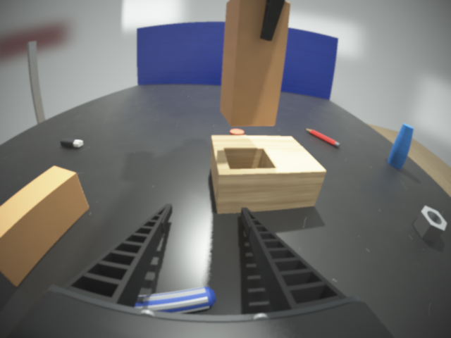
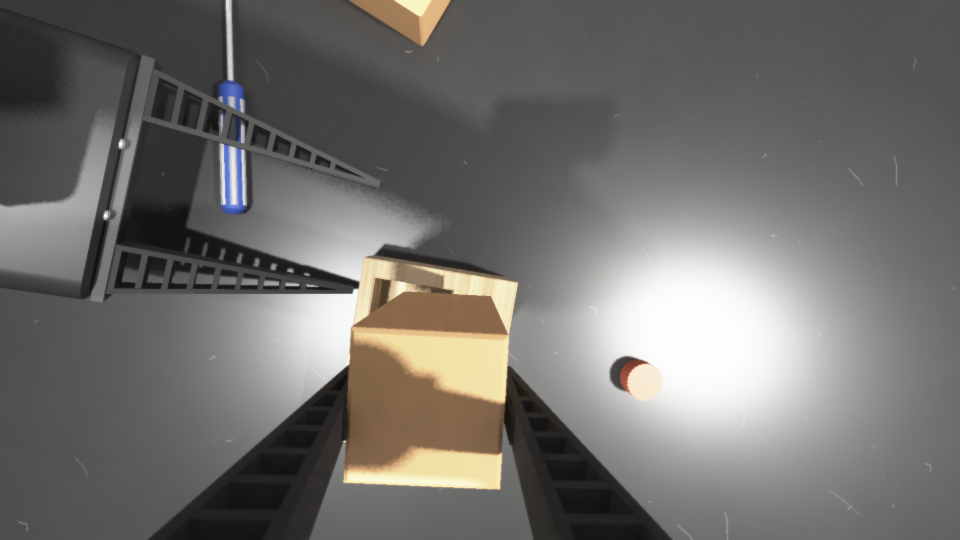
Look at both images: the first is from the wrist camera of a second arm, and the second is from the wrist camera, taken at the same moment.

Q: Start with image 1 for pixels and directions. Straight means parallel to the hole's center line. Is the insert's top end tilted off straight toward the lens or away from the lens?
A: Toward the lens, 3 degrees.
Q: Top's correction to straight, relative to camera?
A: 3° away from the camera.
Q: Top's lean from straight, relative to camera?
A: 3° toward the camera.
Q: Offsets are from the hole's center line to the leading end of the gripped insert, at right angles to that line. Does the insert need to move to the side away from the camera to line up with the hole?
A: No
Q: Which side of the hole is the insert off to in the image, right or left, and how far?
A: Left, 6.3 mm
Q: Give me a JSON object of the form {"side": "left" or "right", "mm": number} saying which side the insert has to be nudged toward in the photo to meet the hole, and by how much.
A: {"side": "right", "mm": 6.3}
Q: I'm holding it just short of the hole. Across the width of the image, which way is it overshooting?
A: To the left.
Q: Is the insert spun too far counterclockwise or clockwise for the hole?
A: Counterclockwise
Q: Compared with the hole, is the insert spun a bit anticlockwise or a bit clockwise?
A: anticlockwise
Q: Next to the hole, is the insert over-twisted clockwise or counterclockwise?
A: counterclockwise
